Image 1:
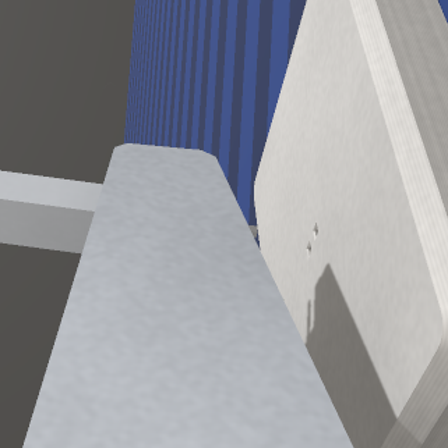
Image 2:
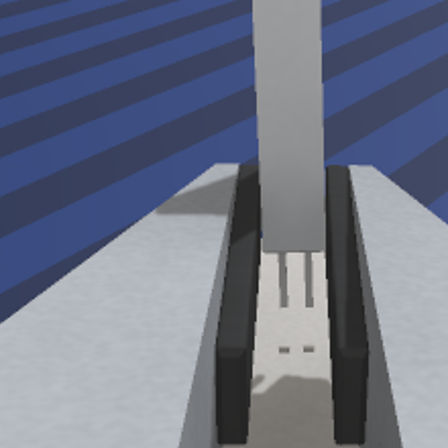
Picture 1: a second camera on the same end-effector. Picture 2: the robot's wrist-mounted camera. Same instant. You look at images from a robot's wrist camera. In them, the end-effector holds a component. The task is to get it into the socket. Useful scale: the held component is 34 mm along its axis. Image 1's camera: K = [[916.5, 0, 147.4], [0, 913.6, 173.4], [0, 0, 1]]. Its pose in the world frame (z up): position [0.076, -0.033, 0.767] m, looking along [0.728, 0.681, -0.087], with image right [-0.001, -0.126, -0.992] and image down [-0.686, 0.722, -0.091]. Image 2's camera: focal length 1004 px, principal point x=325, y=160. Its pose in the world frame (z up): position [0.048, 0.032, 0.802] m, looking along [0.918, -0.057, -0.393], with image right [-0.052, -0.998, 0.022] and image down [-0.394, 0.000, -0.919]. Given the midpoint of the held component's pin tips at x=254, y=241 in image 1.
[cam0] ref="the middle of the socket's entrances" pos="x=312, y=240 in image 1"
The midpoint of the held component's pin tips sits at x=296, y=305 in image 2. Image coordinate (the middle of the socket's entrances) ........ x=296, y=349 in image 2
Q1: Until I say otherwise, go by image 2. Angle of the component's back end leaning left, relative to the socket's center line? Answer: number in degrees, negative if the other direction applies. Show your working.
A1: Tip at x=296, y=305
20 mm back along its center line: x=290, y=112
If it were straight, that would be at x=299, y=118
The difference has a component of 9.0 px left
At about 10.74 px/mm, that's 9.0 / 10.74 = 0.8 mm
Its back end leans asin(0.8 / 20) = 2° that way, so its tip points right
Final answer: 2
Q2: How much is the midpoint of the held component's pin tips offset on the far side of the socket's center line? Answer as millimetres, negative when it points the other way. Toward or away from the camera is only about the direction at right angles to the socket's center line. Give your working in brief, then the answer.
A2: Image 2: tip at x=296, y=305, socket at x=296, y=349
Image 1: tip at x=254, y=241, socket at x=312, y=240
Let g be the gap along the axis, d the offset away from image 2's camera, and s the offset to the right in image 2
s ≈ 0.0 mm
In image 2 it looks 4.3 mm out along the axis: 0.83 g + 0.56 d = 4.3
In image 1 it looks 0.5 mm across the axis (down is positive): -0.75 d - 0.67 s = 0.5
Solving: g = 5.6 mm, d = -0.7 mm
Final answer: -0.7
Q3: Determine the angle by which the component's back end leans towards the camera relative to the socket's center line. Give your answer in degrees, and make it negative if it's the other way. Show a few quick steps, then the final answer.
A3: Tip at x=296, y=305
20 mm back along its center line: x=290, y=112
If it were straight, that would be at x=299, y=118
The difference has a component of 7.6 px away from the camera
At about 3.79 px/mm, that's 7.6 / 3.79 = 2.0 mm
Its back end leans asin(2.0 / 20) = 6° that way, so its tip points towards the camera
Final answer: -6
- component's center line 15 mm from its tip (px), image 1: x=95, y=219
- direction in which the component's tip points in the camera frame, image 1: [0.99, 0.13, -0.01]
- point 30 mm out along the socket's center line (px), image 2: x=299, y=71
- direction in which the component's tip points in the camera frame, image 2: [0.02, 0.95, 0.30]
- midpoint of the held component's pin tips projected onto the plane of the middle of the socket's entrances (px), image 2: x=296, y=352
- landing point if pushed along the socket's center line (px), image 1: x=313, y=246
